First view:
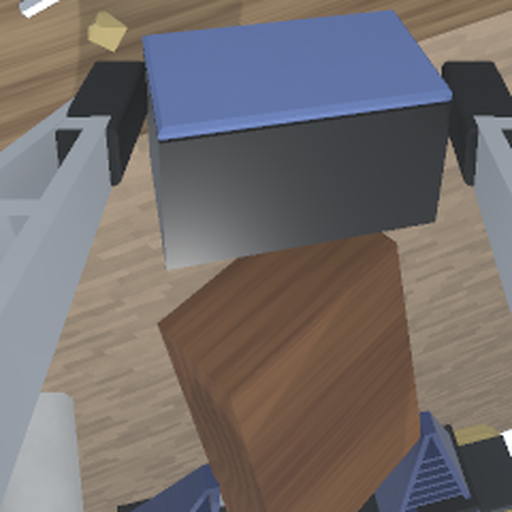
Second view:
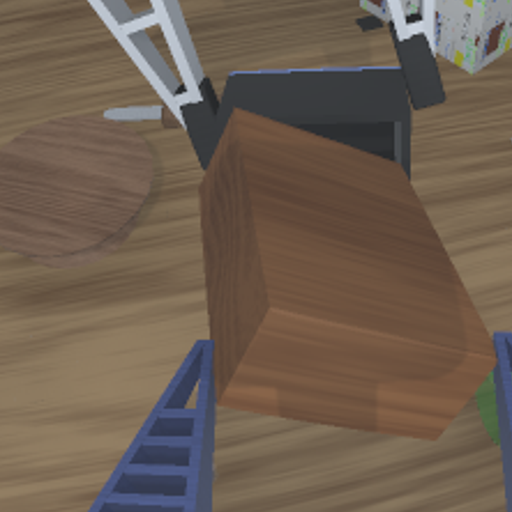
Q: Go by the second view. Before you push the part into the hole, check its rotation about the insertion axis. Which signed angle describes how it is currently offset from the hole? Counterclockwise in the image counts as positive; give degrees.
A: -28°
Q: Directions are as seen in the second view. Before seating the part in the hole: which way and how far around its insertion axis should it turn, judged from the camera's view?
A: counterclockwise 28°
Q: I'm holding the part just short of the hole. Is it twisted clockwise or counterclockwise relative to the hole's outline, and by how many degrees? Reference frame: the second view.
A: Clockwise, 28 degrees.
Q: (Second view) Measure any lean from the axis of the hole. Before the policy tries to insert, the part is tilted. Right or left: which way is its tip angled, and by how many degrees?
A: Left, 11 degrees
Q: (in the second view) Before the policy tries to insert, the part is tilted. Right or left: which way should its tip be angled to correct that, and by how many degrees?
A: Right, 11 degrees
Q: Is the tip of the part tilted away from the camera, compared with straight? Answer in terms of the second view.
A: Yes
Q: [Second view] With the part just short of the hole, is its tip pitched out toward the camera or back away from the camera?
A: Back away from the camera
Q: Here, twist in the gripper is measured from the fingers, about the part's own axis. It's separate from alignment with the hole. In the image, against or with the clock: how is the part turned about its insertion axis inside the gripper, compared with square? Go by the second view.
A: with the clock
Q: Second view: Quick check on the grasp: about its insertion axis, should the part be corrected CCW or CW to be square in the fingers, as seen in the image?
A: CCW
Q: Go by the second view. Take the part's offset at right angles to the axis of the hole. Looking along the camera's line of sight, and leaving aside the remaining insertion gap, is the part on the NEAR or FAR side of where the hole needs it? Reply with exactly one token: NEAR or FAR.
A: NEAR
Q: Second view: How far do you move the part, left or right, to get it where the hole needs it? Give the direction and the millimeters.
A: 3.3 mm right
